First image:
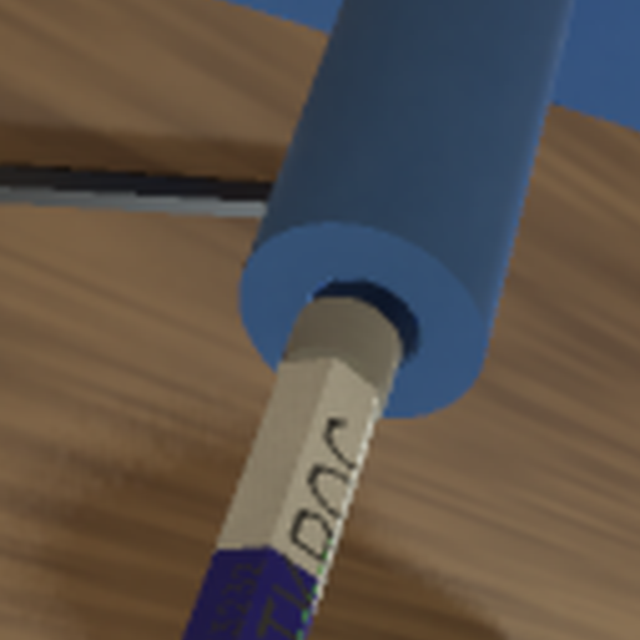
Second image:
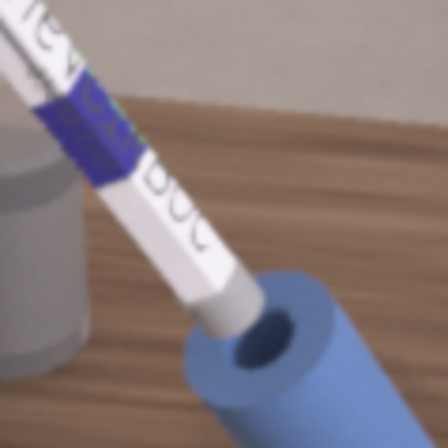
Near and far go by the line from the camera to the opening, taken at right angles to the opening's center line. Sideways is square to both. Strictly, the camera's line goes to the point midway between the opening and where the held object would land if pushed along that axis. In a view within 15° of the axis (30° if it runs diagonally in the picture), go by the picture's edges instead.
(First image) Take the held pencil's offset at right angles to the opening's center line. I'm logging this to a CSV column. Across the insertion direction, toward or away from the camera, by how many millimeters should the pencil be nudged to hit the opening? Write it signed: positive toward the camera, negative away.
-2.5
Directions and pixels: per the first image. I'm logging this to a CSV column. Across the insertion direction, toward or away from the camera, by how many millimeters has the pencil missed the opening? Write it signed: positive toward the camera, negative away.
2.5
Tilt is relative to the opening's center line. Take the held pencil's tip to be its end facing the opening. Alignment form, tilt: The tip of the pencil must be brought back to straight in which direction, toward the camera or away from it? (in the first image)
The tip must be brought back 3° toward the camera.
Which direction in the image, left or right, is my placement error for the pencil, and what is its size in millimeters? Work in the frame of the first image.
Left, 0.9 mm
